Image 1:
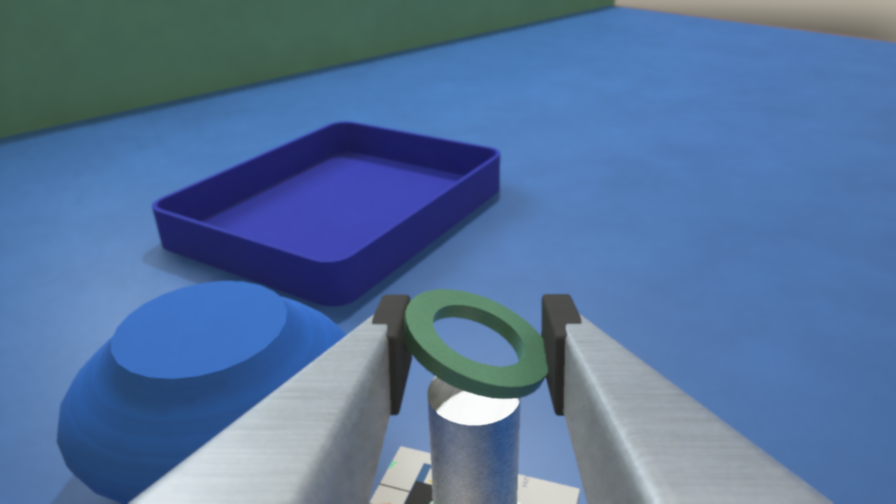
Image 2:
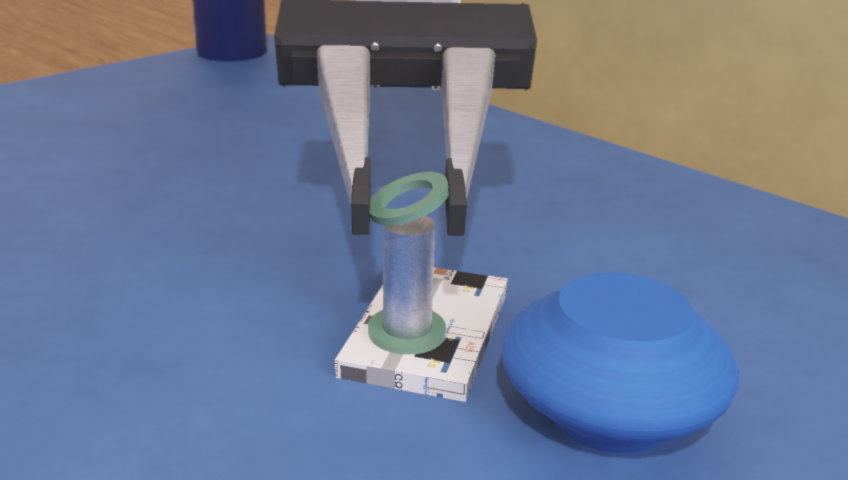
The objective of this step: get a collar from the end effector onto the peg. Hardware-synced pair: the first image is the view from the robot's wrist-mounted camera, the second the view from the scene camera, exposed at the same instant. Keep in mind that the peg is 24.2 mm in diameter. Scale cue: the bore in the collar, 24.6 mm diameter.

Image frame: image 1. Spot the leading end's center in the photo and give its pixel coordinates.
[473, 347]
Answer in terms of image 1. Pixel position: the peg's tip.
[473, 391]
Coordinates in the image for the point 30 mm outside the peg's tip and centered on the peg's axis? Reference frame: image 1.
[473, 294]
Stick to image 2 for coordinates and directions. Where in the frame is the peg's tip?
[409, 223]
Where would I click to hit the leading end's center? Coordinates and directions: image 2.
[410, 202]
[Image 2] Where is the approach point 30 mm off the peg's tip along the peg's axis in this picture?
[410, 163]
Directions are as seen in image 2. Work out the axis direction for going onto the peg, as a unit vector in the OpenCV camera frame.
[-0.03, 0.89, 0.45]
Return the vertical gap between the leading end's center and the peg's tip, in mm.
12.3
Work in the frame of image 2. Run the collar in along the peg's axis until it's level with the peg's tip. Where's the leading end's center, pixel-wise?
[409, 226]
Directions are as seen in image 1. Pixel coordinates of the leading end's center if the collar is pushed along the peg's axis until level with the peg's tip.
[473, 385]
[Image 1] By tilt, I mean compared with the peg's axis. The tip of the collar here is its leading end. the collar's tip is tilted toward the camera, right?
yes
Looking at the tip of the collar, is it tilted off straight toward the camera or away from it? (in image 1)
Toward
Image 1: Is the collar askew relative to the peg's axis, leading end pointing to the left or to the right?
Left
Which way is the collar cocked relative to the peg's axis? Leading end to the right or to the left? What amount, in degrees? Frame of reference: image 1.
21° left
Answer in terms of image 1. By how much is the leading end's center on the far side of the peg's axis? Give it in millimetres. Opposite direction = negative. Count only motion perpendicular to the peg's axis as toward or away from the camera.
2.7
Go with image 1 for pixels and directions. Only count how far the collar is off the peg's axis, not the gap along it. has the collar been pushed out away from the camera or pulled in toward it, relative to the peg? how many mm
pushed out away from the camera, 2.7 mm
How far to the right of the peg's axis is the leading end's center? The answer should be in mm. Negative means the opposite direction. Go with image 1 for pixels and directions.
0.0
